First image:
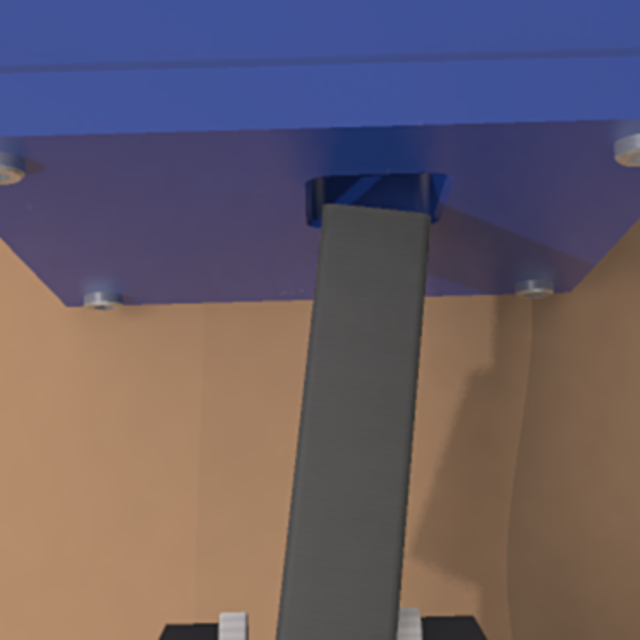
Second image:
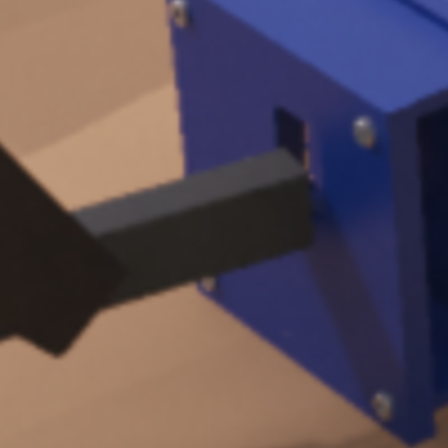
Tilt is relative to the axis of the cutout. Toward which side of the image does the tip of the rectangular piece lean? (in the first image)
Right
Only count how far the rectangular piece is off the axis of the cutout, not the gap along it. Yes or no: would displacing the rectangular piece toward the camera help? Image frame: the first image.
Yes
